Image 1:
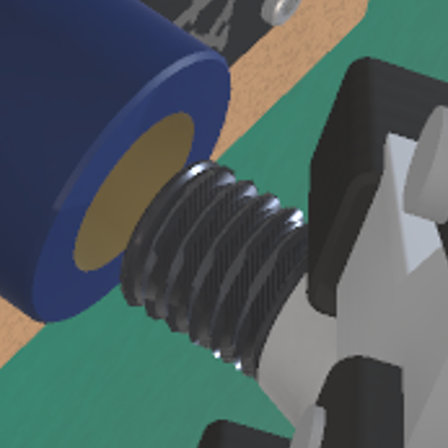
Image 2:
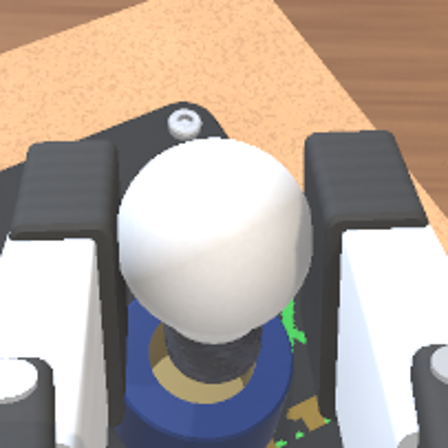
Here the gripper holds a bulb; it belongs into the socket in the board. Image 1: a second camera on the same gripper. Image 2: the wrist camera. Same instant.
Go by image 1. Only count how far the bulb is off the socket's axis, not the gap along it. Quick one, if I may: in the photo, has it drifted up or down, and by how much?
Down, 0.8 mm

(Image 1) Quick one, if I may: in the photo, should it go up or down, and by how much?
Up, 0.8 mm

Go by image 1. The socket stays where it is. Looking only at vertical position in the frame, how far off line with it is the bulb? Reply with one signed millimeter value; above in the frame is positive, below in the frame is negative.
-0.8 mm

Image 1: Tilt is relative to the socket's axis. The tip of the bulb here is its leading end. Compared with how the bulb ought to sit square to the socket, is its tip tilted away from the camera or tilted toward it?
Away from the camera

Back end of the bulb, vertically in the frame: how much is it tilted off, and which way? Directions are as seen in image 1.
3°, up
